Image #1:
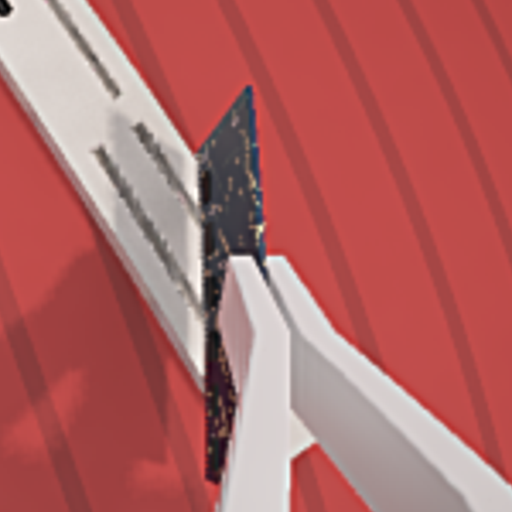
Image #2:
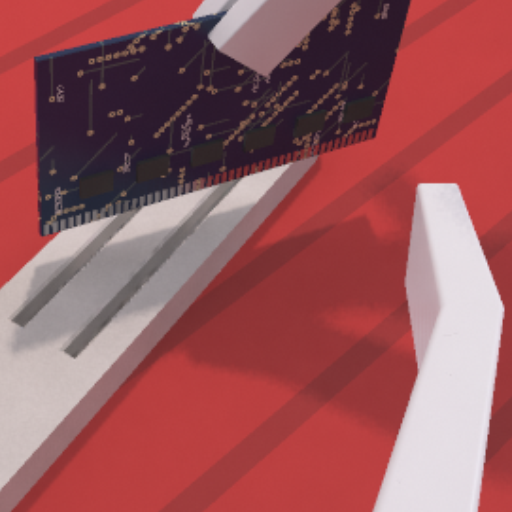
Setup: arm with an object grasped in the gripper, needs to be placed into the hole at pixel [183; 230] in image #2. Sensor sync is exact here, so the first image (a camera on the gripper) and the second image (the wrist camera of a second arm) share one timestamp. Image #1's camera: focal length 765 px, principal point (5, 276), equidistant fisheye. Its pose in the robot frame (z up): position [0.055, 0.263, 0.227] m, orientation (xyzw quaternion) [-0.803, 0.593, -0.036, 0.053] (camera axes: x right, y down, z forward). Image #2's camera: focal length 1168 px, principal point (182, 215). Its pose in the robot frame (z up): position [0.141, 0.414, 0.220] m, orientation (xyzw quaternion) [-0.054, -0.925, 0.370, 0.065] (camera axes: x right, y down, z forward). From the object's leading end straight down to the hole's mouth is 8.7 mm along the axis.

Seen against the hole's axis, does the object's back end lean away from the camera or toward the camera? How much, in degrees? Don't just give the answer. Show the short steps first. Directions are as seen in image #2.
Leading end at (215, 183)
30 mm back along its center line: (227, 90)
If it were straight, that would be at (229, 88)
The difference has a component of 1.3 px toward the camera
At about 2.83 px/mm, that's 1.3 / 2.83 = 0.5 mm
Its back end leans asin(0.5 / 30) = 1° that way, so its leading end points away from the camera
So: Toward, 1°
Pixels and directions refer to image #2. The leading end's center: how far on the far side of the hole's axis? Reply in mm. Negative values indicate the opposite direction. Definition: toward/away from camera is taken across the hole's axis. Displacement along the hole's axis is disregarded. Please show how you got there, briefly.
Image #2: leading end at (215, 183), hole at (183, 230)
Image #1: leading end at (204, 313), hole at (182, 281)
Let g be the gap along the axis, d the offset away from image #2's camera, and s the offset to the right in image #2
s ≈ 6.3 mm
In image #2 it looks 12.3 mm out along the axis: 0.69 g + 0.73 d - 0.01 s = 12.3
In image #1 it looks 10.8 mm across the axis (down is positive): 0.86 d + 0.51 s = 10.8
Solving: g = 8.6 mm, d = 8.8 mm
So: 8.8
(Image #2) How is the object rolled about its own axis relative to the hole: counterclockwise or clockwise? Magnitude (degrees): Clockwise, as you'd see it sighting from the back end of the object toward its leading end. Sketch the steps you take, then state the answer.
Across its leading end, its midline runs from (49, 232) to (365, 138)
Matched to the hole, that would run from (112, 294) to (301, 90)
So it's rolled about 31° clockwise
So: Clockwise, 31°
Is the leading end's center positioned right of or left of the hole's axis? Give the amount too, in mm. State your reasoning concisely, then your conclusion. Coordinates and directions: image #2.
Leading end at (215, 183), hole at (183, 230)
Gap along the axis ≈ 8.7 mm
Pushed straight in, it lands at (212, 207)
Its miss has a component of 25.4 px right
Scale that way ≈ 4.04 px/mm
Offset = 25.4 / 4.04 = 6.3 mm
So: Right, 6.3 mm
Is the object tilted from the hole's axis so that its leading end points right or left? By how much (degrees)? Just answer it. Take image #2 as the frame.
0°
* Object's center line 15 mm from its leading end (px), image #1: (218, 307)
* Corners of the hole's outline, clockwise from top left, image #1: (92, 151), (102, 145), (267, 412), (258, 418)
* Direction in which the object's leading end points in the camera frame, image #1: [0.01, 0.14, 0.99]
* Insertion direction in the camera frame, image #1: [0.00, 0.13, 0.99]
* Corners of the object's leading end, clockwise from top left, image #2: (48, 230), (364, 136), (367, 140), (50, 234)
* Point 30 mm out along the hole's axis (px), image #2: (194, 139)
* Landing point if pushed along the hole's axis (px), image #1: (197, 315)
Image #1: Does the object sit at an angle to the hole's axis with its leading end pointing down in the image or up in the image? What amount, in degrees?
Down, 1°
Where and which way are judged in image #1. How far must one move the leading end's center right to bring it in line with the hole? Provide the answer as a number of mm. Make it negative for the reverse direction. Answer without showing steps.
-4.3
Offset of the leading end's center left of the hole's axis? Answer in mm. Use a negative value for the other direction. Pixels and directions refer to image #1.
-4.3
